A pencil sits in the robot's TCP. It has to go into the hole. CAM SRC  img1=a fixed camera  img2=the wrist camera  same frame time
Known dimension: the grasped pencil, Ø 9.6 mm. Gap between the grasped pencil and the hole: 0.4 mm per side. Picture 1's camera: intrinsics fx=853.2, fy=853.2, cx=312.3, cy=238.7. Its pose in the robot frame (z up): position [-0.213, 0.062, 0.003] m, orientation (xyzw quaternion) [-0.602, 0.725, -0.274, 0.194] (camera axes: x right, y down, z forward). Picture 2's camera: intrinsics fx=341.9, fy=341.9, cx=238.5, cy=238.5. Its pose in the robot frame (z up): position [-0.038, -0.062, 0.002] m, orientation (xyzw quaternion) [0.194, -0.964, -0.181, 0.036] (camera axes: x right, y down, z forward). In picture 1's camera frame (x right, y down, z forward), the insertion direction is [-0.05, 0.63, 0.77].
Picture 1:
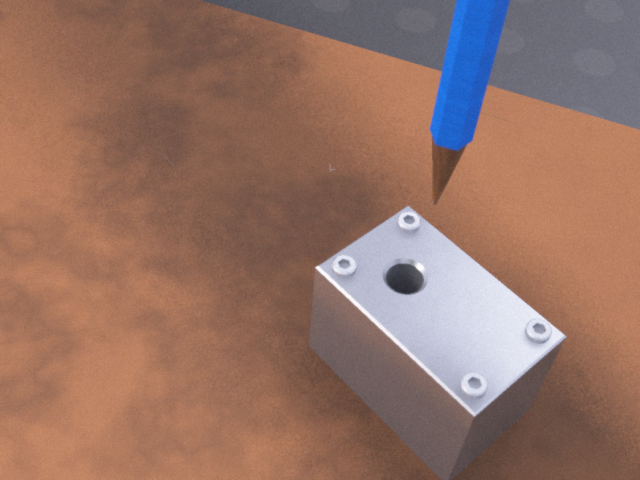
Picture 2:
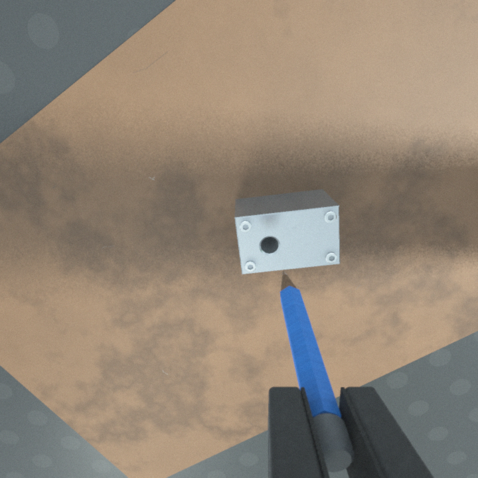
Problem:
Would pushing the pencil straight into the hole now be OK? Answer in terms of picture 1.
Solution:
Not yet. Shift the pencil 3.1 mm left and 2.4 mm away from the camera. Then guide it straight in.
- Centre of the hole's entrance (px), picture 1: (405, 276)
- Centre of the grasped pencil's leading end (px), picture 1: (434, 203)
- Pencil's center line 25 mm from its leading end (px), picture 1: (453, 126)
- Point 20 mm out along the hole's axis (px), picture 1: (415, 229)
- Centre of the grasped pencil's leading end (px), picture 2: (283, 271)
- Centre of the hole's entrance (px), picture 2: (269, 245)
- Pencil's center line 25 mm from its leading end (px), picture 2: (290, 298)
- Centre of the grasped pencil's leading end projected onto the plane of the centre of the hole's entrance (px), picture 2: (276, 245)
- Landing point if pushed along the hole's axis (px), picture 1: (415, 285)
